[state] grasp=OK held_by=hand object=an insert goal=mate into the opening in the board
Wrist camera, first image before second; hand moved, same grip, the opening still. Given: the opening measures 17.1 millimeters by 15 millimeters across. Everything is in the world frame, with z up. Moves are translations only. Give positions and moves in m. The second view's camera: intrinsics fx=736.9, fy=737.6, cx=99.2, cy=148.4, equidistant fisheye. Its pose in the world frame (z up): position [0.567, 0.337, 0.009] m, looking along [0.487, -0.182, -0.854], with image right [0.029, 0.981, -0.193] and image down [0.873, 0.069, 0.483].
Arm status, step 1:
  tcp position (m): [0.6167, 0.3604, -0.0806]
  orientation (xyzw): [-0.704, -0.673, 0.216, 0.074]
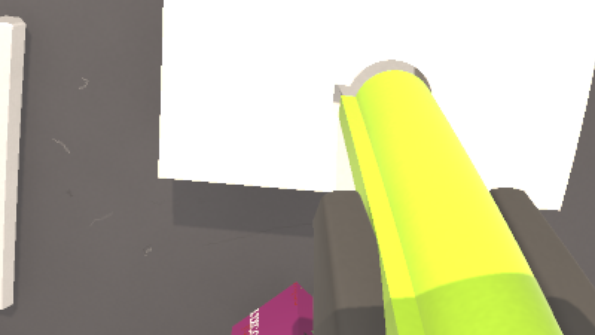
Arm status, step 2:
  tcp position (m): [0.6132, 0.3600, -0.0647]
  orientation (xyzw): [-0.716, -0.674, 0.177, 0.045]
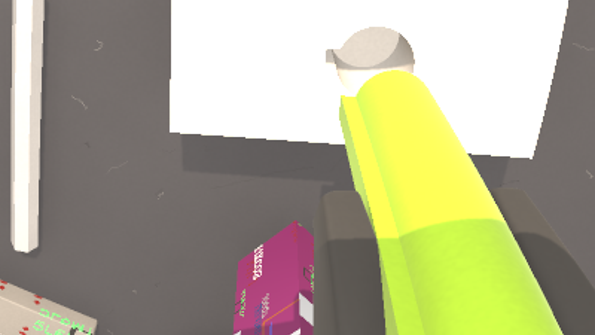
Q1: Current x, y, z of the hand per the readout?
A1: [0.6132, 0.3600, -0.0647]
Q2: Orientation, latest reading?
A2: [-0.716, -0.674, 0.177, 0.045]
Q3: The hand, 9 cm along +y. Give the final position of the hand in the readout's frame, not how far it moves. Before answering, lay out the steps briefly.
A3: Now at [0.6132, 0.3600, -0.0647]
Move by [0.0000, 0.0900, 0.0000]
x: 0.6132 + 0.0000 = 0.6132
y: 0.3600 + 0.0900 = 0.4500
z: -0.0647 + 0.0000 = -0.0647
Final answer: [0.6132, 0.4500, -0.0647]
